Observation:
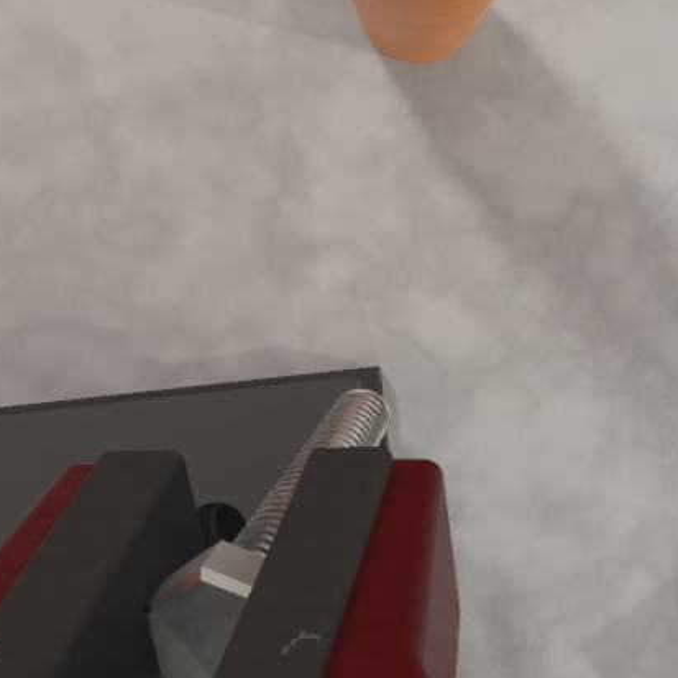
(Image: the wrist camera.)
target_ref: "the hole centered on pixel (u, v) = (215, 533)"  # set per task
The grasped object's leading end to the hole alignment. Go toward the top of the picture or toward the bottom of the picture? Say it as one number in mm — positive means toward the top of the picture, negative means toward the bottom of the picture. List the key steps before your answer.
Tip at (362, 414), hole at (215, 533)
Gap along the axis ≈ 11.4 mm
Pushed straight in, it lands at (371, 412)
Its miss has a component of 118.9 px toward the top of the picture
Scale that way ≈ 9.19 px/mm
Offset = 118.9 / 9.19 = 12.9 mm
So: -12.9
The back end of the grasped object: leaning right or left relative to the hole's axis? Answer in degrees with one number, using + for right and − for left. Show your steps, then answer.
Tip at (362, 414)
30 mm back along its center line: (274, 548)
If it were straight, that would be at (332, 420)
The difference has a component of 58.8 px left
At about 13.1 px/mm, that's 58.8 / 13.1 = 4.5 mm
Its back end leans asin(4.5 / 30) = 9° that way, so its tip points right
So: -9
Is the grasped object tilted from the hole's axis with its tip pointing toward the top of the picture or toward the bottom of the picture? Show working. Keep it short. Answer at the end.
Tip at (362, 414)
30 mm back along its center line: (274, 548)
If it were straight, that would be at (332, 420)
The difference has a component of 129.3 px toward the bottom of the picture
At about 12.66 px/mm, that's 129.3 / 12.66 = 10.2 mm
Its back end leans asin(10.2 / 30) = 20° that way, so its tip points toward the top of the picture
So: Up
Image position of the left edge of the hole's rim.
(182, 534)
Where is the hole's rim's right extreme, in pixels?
(248, 532)
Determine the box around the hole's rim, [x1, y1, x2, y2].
[182, 502, 248, 565]
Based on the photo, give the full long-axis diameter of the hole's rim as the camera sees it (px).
66
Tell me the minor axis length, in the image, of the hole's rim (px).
62
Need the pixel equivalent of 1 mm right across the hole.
9.8
